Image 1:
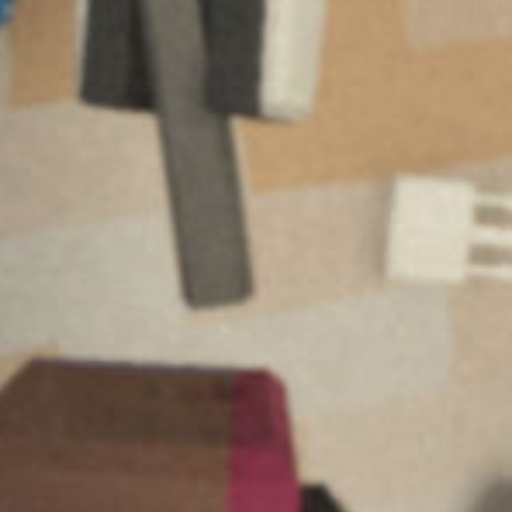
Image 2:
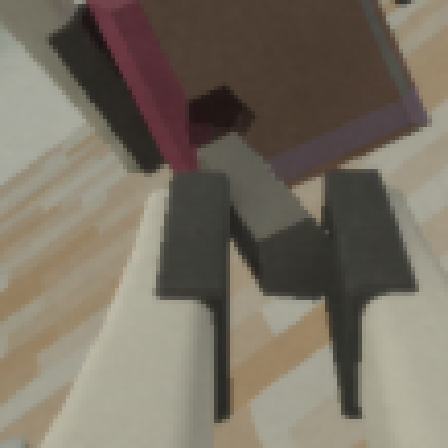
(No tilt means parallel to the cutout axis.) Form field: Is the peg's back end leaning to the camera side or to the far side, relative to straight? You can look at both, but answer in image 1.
The back end leans 3° to the camera side.
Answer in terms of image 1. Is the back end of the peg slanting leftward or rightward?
It slants leftward.
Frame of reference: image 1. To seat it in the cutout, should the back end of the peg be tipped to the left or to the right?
right
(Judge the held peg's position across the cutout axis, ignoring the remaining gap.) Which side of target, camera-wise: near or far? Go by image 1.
Far.
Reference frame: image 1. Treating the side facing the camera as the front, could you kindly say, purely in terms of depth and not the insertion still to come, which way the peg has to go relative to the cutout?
Toward the front
